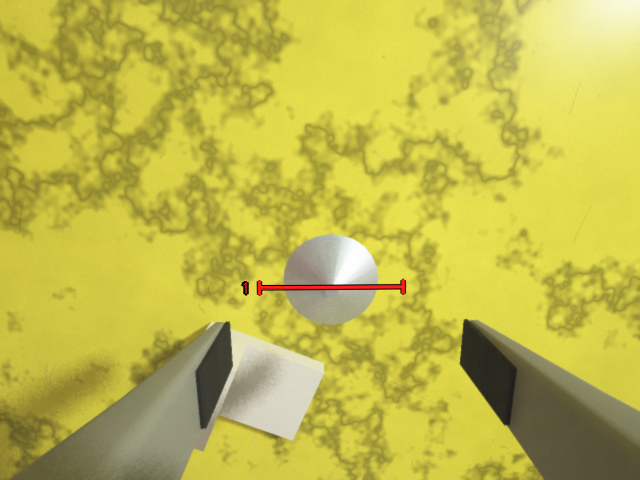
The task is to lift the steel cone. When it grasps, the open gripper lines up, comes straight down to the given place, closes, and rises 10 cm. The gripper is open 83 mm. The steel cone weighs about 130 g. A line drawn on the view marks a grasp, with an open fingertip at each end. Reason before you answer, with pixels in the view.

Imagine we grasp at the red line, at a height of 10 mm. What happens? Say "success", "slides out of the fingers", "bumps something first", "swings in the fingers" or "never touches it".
Open fingertips: (259, 287) and (403, 286)
Way in: clear.
The fingers overlap it by 7 mm from their tips.
They meet a corner or a slope.
That's too steep for friction to hold.
Answer: slides out of the fingers
